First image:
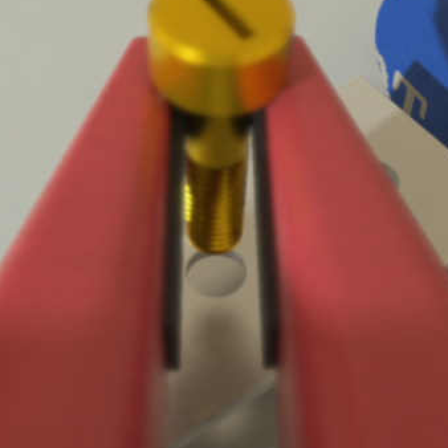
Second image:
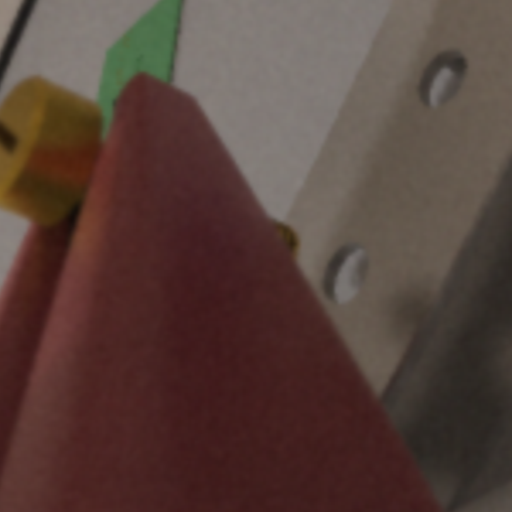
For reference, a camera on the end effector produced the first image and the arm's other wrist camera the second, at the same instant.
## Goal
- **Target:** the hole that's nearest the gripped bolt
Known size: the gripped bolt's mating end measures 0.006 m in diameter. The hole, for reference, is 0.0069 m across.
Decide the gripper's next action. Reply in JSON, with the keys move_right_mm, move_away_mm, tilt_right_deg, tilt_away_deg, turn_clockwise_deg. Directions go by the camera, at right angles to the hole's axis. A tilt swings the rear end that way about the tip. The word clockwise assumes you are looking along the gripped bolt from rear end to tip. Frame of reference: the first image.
{"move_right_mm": 0.1, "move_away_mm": 1.5, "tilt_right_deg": -2, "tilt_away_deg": 3, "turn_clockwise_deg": 0}
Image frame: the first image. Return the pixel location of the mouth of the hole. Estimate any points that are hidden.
(216, 271)
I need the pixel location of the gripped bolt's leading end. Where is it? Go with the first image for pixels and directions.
(214, 232)
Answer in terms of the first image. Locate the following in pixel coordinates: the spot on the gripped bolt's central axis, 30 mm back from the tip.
(221, 13)
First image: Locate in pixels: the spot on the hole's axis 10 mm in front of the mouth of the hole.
(214, 215)
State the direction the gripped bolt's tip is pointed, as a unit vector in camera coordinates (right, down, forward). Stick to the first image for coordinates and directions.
[-0.03, 0.65, 0.76]
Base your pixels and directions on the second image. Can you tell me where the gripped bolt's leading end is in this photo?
(280, 254)
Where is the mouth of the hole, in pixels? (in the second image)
(345, 273)
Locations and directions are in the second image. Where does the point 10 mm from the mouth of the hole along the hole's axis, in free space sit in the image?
(273, 240)
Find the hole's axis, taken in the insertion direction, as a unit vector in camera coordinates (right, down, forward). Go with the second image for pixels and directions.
[0.84, 0.37, 0.41]
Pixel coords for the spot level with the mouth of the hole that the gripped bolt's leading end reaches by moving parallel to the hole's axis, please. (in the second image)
(347, 284)
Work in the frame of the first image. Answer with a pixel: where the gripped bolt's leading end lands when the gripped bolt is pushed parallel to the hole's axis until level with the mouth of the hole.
(215, 283)
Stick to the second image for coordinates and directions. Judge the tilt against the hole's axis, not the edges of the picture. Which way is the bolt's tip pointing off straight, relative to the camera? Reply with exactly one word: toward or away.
away
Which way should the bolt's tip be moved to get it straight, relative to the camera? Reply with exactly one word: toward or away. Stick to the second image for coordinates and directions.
toward
